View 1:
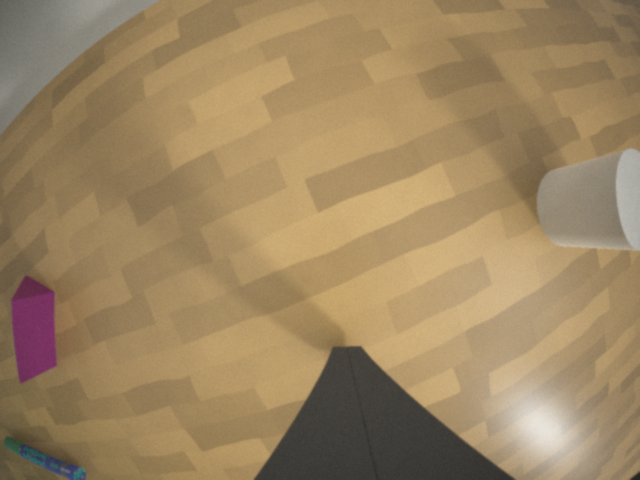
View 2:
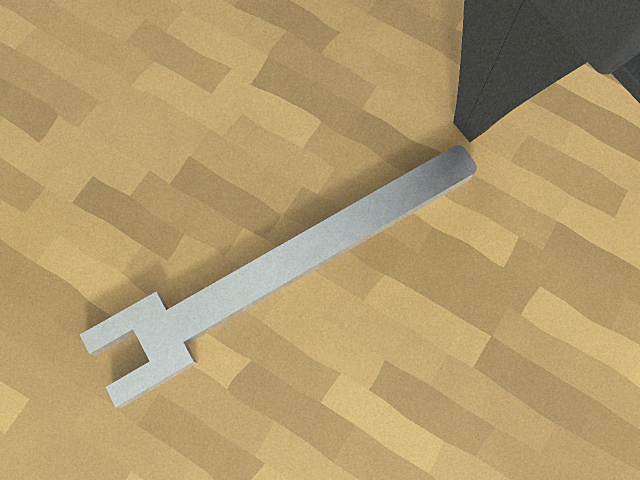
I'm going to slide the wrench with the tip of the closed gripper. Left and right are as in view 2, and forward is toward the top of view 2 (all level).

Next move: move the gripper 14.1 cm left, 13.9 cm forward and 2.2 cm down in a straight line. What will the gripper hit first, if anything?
The table
